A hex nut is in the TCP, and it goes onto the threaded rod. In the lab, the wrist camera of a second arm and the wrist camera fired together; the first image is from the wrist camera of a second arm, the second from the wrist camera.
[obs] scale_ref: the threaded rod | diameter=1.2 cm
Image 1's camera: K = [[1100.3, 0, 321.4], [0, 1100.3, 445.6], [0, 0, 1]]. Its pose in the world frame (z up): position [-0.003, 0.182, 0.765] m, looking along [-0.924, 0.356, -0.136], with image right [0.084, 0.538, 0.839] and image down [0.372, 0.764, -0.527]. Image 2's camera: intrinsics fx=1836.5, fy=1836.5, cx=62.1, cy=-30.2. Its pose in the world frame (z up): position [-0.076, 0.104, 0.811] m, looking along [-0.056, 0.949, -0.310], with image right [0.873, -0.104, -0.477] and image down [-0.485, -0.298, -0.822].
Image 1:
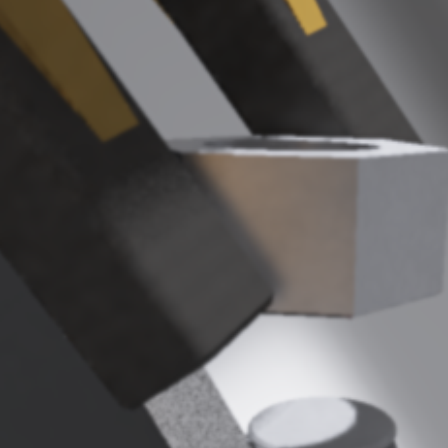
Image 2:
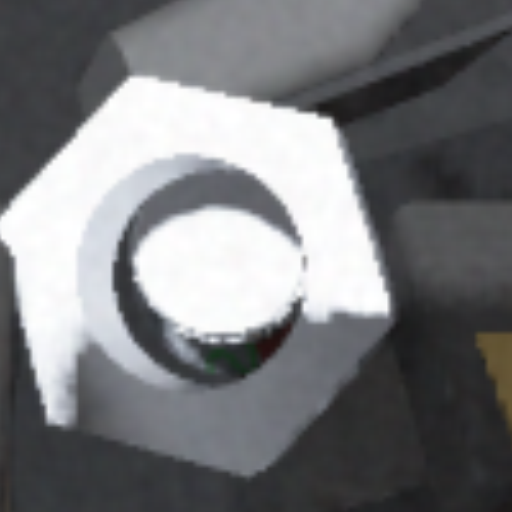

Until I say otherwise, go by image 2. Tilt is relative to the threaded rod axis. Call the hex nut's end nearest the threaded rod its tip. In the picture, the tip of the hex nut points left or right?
right

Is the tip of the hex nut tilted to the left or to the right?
The tip is tilted to the right.

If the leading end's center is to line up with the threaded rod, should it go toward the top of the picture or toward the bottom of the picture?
Up
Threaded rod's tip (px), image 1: [321, 422]
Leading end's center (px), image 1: [290, 288]
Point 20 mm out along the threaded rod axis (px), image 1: [321, 158]
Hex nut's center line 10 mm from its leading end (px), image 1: [292, 148]
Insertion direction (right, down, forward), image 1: [0.00, 0.91, 0.42]
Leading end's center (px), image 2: [217, 276]
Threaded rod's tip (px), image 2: [219, 248]
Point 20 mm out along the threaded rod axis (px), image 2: [202, 223]
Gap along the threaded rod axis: 10.5 mm
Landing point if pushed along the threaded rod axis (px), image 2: [224, 284]
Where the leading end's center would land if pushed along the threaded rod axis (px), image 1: [292, 419]

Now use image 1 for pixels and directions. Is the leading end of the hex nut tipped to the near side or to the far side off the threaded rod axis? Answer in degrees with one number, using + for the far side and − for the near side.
-5.6

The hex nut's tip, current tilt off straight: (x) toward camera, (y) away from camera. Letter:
x
